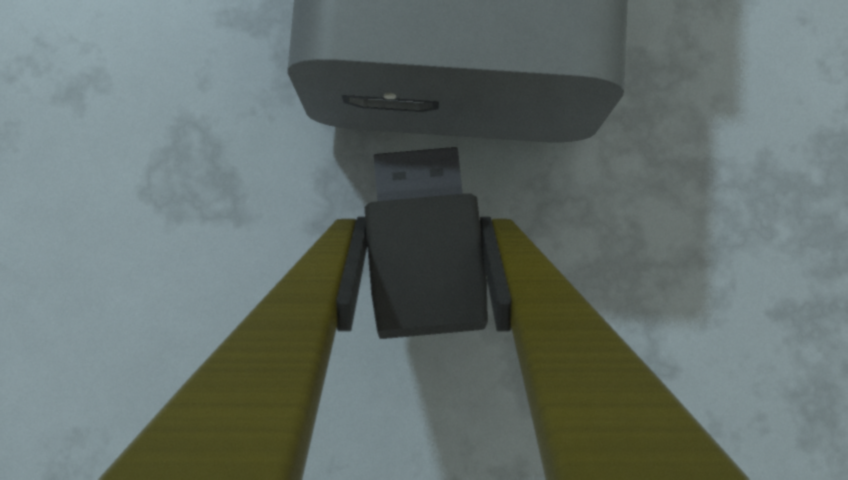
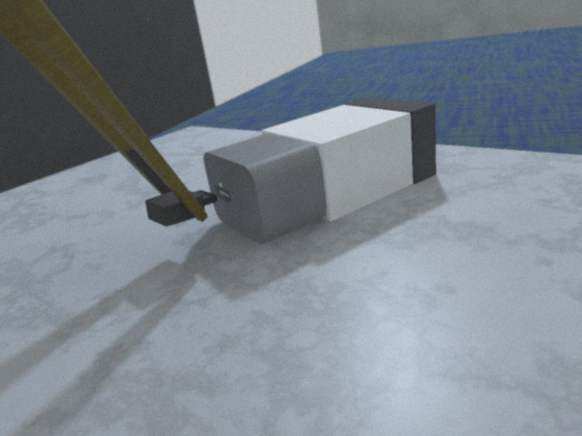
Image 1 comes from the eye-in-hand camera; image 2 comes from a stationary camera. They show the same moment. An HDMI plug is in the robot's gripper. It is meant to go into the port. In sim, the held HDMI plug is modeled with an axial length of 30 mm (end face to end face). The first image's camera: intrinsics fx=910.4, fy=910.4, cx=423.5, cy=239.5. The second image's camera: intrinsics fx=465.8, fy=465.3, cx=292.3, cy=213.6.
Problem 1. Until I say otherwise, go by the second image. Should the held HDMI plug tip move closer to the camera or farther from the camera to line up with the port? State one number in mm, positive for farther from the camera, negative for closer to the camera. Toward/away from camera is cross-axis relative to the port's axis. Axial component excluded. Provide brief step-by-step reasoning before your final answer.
The second image: leading end at (209, 196), port at (222, 194)
The first image: leading end at (415, 154), port at (390, 104)
Let g be the gap along the axis, d the offset away from the second image's camera, and s the offset downward in the second image
s ≈ -1.4 mm
In the second image it looks 6.5 mm out along the axis: 0.93 g + 0.37 d = 6.5
In the first image it looks 4.8 mm across the axis (right is positive): -0.91 d + 0.42 s = 4.8
Solving: g = 9.3 mm, d = -5.9 mm
So: 5.9
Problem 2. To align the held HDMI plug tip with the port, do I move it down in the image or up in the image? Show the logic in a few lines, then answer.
Leading end at (209, 196), port at (222, 194)
Gap along the axis ≈ 9.4 mm
Pushed straight in, it lands at (226, 190)
Its miss has a component of 2.8 px up in the image
Scale that way ≈ 1.95 px/mm
Offset = 2.8 / 1.95 = 1.4 mm
So: down
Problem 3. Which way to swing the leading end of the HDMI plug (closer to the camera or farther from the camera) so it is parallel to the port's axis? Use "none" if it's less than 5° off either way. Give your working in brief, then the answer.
If it were straight, the HDMI plug would be seen about 70° from end-on
It's seen about 59° from end-on
Its tail end leans 70 - 59 = 11° closer to the camera, so its leading end points farther from the camera
So: closer
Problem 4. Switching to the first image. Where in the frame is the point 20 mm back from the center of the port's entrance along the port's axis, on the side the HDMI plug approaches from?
(382, 217)
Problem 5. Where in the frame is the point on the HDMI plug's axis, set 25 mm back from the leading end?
(429, 300)
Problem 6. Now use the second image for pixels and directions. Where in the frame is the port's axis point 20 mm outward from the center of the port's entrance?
(187, 207)
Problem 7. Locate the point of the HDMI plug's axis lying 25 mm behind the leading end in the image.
(165, 210)
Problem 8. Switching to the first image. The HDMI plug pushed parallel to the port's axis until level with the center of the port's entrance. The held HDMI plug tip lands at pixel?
(419, 100)
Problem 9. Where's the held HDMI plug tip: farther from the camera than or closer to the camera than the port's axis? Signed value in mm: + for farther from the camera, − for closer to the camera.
-3.7
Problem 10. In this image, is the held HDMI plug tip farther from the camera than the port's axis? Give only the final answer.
no
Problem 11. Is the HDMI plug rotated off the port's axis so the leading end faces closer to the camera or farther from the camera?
farther
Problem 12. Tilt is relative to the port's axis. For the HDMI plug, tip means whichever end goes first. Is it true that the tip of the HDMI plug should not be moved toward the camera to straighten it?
No
